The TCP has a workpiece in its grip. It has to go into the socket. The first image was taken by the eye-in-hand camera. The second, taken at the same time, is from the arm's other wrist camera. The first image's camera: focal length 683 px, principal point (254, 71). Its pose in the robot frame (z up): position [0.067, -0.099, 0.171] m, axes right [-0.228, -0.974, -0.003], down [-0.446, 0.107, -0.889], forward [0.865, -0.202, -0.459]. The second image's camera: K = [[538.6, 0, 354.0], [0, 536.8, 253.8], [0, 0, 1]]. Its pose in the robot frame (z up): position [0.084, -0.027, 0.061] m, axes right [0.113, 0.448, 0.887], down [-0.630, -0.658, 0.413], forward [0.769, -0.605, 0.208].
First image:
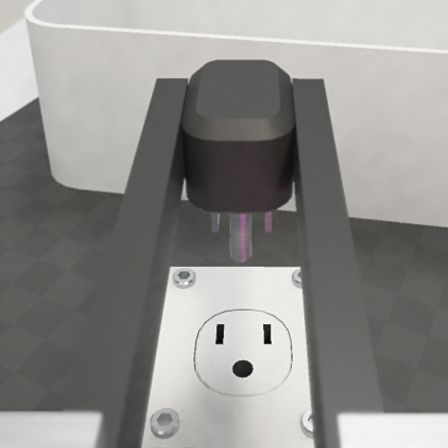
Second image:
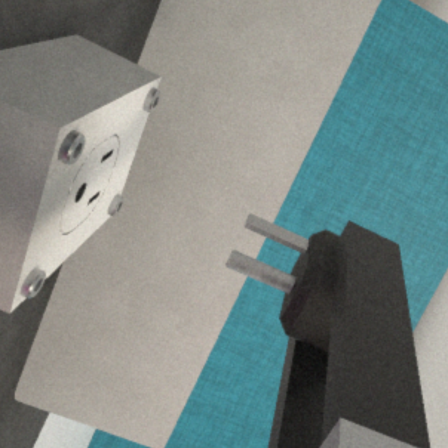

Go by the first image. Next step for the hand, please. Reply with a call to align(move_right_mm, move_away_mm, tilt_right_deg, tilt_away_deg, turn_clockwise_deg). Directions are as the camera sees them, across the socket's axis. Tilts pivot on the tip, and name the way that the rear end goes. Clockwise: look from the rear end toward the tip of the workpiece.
align(0.0, 0.1, 0, 0, 0)
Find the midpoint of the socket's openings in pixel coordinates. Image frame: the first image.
(243, 349)
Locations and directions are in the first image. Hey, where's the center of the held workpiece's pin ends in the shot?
(241, 238)
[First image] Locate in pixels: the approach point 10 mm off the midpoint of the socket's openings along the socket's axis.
(242, 322)
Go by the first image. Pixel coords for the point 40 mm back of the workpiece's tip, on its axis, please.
(239, 90)
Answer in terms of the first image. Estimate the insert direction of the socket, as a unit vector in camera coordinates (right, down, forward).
[0.00, 0.89, 0.46]
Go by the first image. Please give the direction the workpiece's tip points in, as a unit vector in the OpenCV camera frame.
[0.00, 0.89, 0.46]
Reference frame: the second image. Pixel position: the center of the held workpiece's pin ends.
(233, 247)
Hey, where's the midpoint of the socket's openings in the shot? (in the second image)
(91, 184)
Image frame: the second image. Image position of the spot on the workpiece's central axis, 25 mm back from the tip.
(320, 285)
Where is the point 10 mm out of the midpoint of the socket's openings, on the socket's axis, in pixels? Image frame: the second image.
(131, 201)
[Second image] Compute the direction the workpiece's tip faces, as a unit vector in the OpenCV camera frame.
[-0.89, -0.41, -0.21]
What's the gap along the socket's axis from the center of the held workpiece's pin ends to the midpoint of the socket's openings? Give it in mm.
37.5 mm
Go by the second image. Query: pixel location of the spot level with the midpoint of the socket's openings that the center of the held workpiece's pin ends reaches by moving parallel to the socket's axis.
(91, 184)
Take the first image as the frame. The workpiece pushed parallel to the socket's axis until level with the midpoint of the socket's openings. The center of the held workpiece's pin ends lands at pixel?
(243, 349)
